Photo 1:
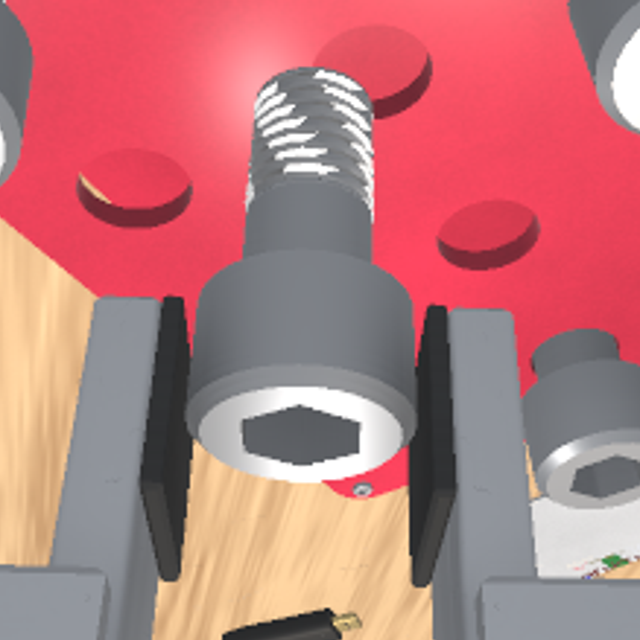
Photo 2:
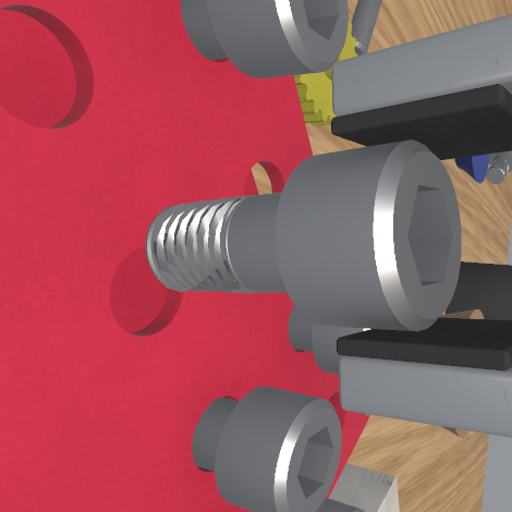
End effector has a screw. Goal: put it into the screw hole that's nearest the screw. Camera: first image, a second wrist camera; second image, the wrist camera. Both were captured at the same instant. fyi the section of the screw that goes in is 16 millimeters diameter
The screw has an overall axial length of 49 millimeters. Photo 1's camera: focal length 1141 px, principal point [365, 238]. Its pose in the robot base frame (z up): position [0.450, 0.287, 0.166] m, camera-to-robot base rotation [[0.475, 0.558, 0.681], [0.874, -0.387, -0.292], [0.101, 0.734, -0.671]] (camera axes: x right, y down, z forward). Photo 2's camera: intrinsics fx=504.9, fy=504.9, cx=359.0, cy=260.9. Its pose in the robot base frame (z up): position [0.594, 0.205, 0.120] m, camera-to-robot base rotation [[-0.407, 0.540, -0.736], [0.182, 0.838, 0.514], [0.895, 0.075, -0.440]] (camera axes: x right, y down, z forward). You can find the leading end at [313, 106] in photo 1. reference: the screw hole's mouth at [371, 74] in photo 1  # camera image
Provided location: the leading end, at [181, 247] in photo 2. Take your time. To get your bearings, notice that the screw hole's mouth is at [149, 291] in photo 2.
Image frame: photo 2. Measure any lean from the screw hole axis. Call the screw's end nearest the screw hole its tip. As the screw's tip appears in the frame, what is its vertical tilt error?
Tip tilted down
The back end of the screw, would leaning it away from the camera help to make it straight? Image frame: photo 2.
Yes
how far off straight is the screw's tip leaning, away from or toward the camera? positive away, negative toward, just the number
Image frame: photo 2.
+6°
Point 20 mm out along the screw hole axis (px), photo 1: [388, 175]
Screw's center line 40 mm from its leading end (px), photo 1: [303, 366]
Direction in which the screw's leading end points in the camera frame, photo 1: [0.00, -0.80, 0.61]
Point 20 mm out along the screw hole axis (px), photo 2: [234, 303]
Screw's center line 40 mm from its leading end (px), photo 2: [373, 238]
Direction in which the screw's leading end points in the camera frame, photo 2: [-0.85, 0.02, 0.53]
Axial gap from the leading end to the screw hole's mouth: 7.0 mm
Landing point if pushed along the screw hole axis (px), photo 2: [153, 245]
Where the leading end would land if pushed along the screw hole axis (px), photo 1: [310, 72]
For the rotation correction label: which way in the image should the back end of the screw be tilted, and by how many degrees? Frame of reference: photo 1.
Right, 6°
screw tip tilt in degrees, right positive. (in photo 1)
6
